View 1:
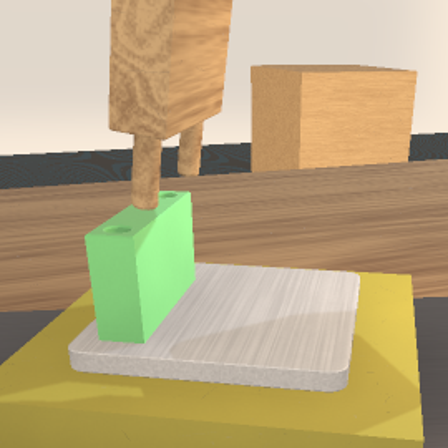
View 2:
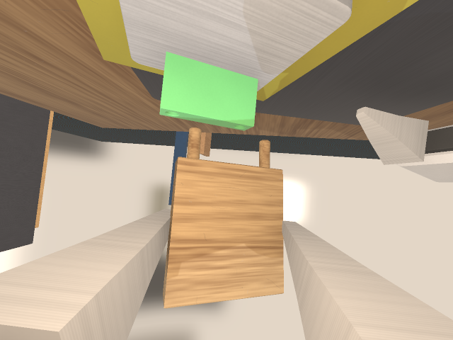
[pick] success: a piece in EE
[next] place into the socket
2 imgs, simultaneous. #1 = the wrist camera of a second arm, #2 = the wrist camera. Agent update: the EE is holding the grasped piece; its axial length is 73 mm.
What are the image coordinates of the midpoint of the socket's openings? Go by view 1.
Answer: [143, 210]
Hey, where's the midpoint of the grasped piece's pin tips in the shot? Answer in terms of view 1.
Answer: [168, 189]
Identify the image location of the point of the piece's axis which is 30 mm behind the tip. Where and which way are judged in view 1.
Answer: [177, 51]
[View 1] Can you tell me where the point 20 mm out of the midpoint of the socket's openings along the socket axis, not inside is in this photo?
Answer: [136, 129]
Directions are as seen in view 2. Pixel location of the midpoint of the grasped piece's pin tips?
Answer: [232, 135]
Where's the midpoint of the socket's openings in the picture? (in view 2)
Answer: [208, 120]
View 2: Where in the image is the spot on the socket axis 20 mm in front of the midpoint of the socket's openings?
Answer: [204, 157]
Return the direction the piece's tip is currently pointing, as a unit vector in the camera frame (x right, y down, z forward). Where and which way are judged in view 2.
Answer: [0.05, -0.98, 0.18]
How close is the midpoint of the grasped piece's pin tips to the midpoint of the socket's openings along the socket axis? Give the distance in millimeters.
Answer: 8.1 mm
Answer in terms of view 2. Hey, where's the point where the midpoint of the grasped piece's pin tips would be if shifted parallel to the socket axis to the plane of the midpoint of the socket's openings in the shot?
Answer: [233, 119]
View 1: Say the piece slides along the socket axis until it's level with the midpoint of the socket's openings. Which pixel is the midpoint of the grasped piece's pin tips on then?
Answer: [170, 222]
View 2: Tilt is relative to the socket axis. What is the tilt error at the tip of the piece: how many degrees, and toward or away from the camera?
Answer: 8° away from the camera
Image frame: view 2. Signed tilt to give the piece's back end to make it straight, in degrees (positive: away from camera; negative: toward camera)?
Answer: +8°
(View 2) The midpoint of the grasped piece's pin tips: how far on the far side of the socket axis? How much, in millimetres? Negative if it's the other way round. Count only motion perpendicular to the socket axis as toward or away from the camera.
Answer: -7.1
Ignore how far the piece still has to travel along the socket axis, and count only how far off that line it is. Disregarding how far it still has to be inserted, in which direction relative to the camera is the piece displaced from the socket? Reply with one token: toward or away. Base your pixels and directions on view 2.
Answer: toward
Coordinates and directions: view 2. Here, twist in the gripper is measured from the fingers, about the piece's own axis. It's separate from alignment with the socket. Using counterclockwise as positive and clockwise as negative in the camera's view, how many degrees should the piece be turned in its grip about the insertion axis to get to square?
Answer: +21°
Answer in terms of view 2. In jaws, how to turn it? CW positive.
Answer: -21°
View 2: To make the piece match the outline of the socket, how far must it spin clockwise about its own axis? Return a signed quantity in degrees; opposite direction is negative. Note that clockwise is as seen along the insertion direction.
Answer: +1
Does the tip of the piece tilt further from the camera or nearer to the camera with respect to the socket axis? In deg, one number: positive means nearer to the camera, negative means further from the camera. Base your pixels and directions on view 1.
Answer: -2
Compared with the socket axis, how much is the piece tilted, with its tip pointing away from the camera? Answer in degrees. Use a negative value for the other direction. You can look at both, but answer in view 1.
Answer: +2
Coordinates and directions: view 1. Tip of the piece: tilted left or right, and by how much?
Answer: Left by 8°
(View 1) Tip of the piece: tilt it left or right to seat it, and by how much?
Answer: Right by 8°
